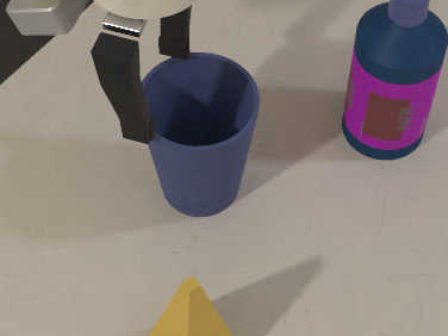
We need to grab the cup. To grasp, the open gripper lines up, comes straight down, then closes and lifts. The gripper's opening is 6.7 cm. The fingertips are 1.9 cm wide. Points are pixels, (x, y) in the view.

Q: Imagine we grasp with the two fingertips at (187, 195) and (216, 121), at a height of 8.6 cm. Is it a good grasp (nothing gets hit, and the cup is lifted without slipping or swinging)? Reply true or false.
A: true
